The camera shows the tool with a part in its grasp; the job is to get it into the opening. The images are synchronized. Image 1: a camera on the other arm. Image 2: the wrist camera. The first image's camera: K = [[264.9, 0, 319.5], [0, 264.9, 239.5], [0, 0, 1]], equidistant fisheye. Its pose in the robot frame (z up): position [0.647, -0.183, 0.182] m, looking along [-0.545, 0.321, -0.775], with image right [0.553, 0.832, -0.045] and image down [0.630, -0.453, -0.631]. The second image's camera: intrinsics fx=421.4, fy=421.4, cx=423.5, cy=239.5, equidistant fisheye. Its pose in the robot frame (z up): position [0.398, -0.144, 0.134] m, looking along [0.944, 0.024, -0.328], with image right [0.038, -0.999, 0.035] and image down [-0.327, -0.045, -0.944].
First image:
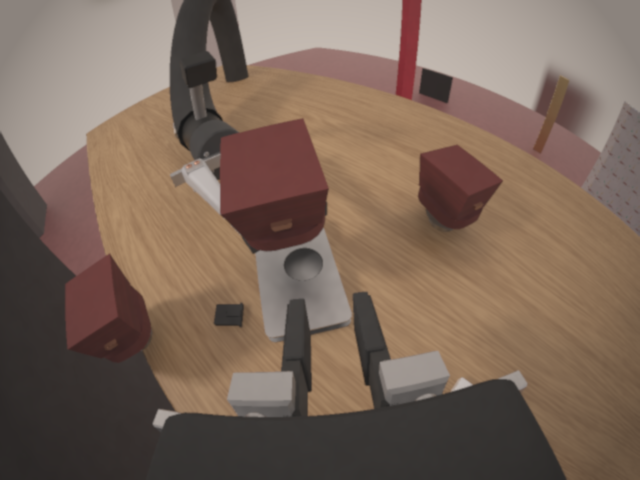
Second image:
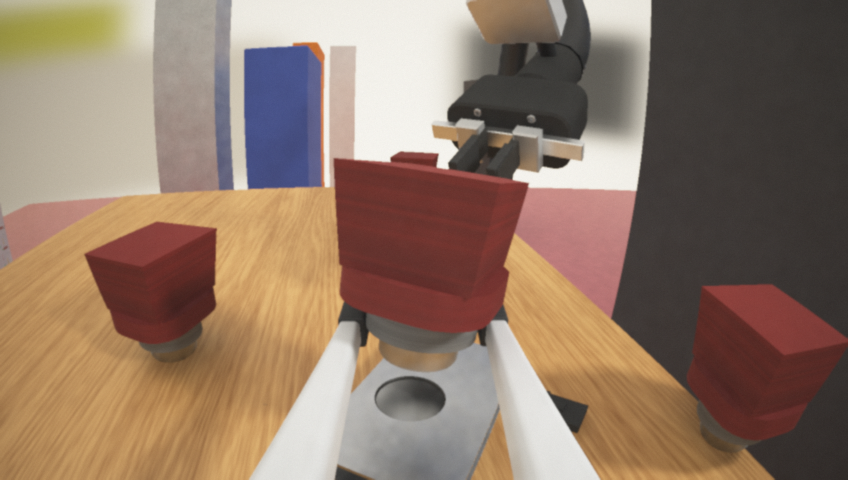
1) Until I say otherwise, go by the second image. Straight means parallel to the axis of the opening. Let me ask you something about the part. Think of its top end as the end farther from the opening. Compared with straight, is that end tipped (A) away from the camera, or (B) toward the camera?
A
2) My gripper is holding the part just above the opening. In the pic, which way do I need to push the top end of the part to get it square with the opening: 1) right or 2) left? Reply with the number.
2
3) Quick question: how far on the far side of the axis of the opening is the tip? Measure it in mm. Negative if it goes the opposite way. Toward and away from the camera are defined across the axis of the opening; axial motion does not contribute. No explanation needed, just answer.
-12.3
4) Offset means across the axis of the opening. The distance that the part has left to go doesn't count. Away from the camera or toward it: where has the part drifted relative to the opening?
Toward it
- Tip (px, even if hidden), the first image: (286, 228)
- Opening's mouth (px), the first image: (303, 263)
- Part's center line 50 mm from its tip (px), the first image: (272, 180)
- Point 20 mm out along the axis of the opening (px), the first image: (300, 247)
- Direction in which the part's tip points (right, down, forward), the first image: [0.05, 0.49, 0.87]
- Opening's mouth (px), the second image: (410, 397)
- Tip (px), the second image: (417, 353)
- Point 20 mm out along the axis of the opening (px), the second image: (411, 360)
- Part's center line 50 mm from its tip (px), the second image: (437, 220)
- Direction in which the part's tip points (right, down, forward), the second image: [-0.14, 0.97, 0.20]
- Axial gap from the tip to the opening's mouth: 32.2 mm
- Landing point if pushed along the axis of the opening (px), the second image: (415, 416)
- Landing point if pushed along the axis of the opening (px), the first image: (292, 254)
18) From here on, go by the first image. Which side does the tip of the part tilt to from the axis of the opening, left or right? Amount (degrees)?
Right, 2 deg
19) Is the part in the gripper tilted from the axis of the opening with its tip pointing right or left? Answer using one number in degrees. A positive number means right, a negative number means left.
2
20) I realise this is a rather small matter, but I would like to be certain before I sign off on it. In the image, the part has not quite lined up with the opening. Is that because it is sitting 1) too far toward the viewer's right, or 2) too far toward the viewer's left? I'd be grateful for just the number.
2
